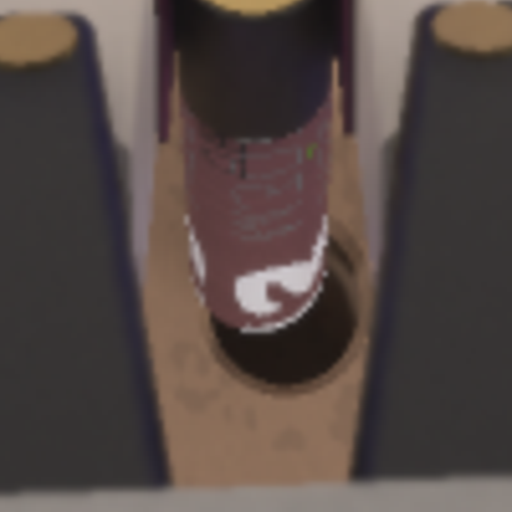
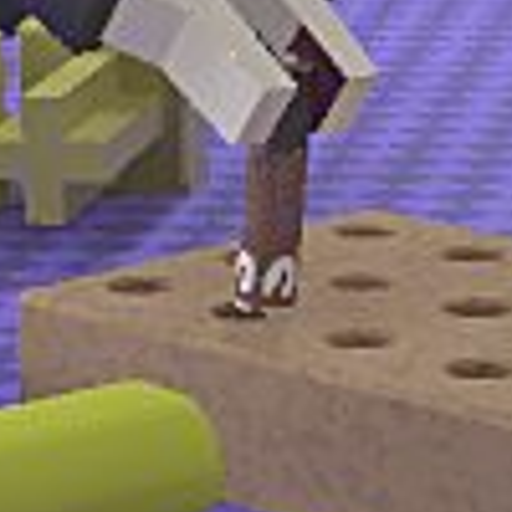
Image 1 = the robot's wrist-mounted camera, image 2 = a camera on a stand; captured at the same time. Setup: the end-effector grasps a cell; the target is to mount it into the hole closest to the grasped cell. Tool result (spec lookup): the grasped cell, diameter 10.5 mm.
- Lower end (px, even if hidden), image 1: [258, 261]
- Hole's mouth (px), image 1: [285, 295]
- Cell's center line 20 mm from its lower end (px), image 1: [256, 133]
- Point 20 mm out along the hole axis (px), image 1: [301, 199]
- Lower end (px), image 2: [265, 306]
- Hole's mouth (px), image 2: [247, 310]
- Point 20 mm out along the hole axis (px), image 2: [244, 199]
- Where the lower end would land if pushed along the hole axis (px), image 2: [265, 310]
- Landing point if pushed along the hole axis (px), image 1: [257, 264]

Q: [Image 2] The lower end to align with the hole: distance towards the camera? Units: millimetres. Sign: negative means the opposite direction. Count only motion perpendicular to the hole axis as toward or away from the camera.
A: 0

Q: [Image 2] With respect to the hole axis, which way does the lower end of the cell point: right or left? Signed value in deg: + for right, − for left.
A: -6

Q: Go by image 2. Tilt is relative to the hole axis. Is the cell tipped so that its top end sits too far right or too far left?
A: right

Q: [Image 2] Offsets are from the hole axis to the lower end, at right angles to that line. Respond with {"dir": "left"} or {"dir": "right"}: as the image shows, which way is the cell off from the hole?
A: {"dir": "right"}

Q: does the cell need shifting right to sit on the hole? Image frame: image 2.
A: no

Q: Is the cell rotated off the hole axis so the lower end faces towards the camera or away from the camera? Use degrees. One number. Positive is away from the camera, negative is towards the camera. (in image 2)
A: 2

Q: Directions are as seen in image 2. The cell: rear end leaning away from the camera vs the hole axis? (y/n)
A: No

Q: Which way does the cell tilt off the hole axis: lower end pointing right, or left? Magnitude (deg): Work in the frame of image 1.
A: 4 degrees right

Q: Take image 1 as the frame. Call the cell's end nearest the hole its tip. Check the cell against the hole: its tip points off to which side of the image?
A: Right

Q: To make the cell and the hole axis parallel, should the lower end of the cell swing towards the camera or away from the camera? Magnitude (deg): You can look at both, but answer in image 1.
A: 5 degrees away

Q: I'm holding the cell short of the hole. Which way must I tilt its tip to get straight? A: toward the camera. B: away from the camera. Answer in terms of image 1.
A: B
